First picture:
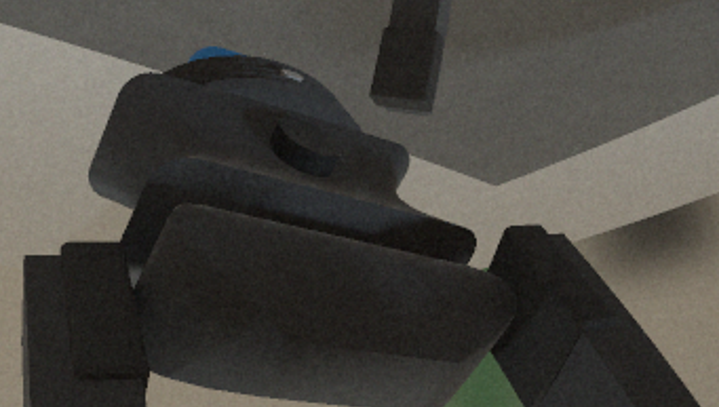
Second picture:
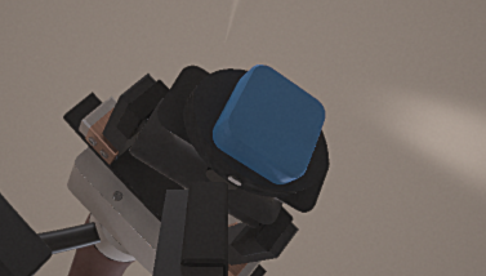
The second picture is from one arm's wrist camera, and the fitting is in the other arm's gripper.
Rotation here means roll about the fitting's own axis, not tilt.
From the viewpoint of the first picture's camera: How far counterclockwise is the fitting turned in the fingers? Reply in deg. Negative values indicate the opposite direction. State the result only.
-15
